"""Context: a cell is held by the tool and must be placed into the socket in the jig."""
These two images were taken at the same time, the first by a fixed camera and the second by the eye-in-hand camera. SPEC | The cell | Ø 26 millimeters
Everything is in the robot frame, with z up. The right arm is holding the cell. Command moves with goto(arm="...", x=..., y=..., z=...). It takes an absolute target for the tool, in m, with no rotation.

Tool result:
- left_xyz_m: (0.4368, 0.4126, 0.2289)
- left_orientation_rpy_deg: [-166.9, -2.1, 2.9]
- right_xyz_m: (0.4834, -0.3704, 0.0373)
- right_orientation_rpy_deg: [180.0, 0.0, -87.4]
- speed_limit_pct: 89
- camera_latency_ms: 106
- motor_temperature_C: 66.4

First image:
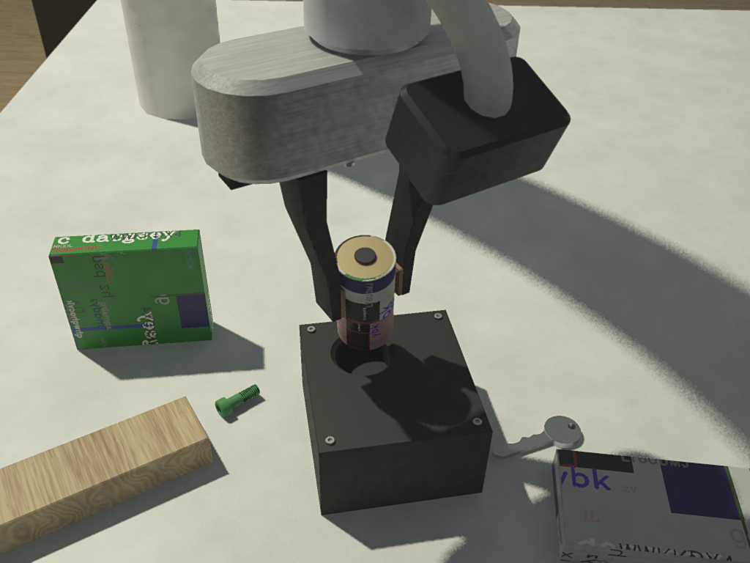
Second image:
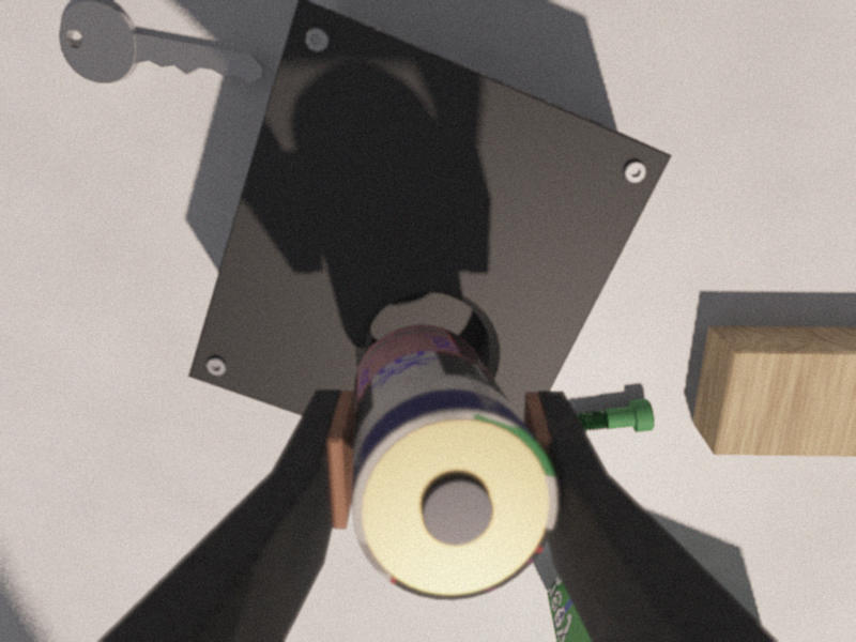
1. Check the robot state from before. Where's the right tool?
(0.4834, -0.3704, 0.0373)

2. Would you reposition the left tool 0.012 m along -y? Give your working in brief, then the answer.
Now at (0.4368, 0.4126, 0.2289)
Move by (0.0000, -0.0120, 0.0000)
x: 0.4368 + 0.0000 = 0.4368
y: 0.4126 - 0.0120 = 0.4006
z: 0.2289 + 0.0000 = 0.2289
=> goto(arm="left", x=0.4368, y=0.4006, z=0.2289)
